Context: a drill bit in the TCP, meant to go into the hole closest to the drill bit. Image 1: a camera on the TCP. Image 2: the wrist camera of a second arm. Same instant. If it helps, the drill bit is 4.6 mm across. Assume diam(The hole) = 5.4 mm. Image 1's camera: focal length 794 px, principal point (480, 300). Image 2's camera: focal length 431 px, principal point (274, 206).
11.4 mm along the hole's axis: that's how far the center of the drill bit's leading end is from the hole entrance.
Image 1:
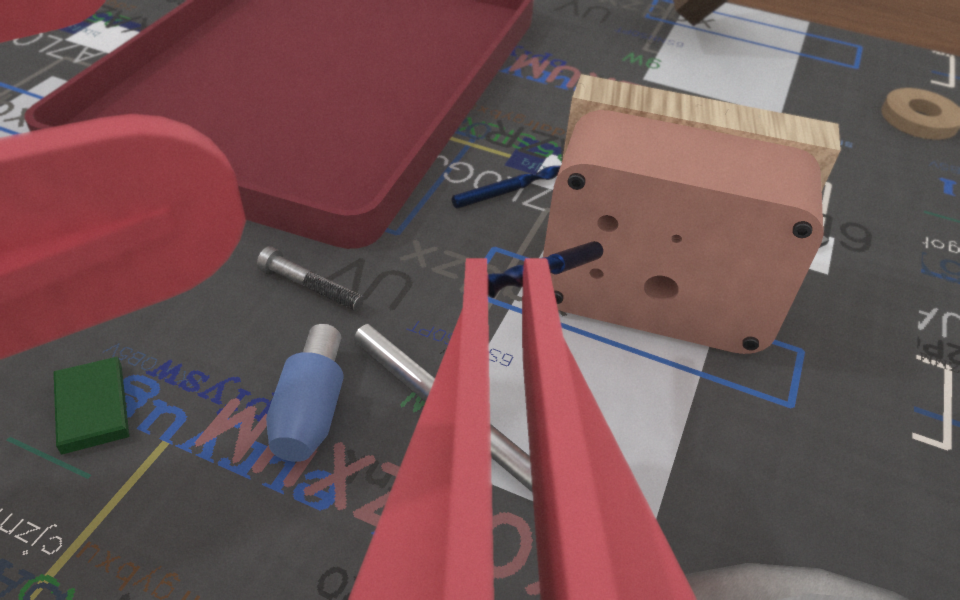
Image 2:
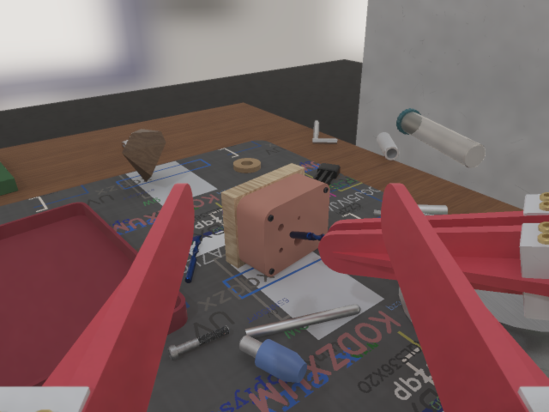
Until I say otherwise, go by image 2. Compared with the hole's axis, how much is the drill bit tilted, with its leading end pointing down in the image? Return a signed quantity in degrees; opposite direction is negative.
9
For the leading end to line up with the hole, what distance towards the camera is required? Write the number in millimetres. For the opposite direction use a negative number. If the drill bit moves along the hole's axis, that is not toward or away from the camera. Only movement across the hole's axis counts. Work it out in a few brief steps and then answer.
Image 2: leading end at (292, 234), hole at (280, 227)
Image 1: leading end at (595, 250), hole at (607, 223)
Let g be the gap along the axis, d the offset away from image 2's camera, and s the offset downward in image 2
s ≈ 0.8 mm
In image 2 it looks 8.5 mm out along the axis: 0.8 g + 0.59 d = 8.5
In image 1 it looks -1.3 mm across the axis (right is positive): 0.78 d - 0.62 s = -1.3
Solving: g = 11.4 mm, d = -1.0 mm
Final answer: -1.0
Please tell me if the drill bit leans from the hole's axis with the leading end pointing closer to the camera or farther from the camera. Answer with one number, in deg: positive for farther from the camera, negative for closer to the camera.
32
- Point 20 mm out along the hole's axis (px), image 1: (594, 274)
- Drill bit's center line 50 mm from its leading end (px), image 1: (500, 282)
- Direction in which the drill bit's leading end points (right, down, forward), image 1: [0.49, -0.18, 0.85]
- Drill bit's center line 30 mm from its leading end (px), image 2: (314, 236)
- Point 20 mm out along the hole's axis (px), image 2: (304, 239)
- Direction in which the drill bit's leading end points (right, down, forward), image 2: [-0.38, 0.02, 0.92]
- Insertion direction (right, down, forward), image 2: [-0.71, -0.32, 0.62]
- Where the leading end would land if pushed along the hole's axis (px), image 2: (279, 228)
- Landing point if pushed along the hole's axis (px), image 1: (602, 222)
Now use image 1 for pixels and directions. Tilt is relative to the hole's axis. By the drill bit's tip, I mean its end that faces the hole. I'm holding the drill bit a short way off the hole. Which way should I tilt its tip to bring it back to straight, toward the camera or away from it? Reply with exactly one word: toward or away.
toward
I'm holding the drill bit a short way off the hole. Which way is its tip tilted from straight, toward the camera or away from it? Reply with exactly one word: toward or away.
away
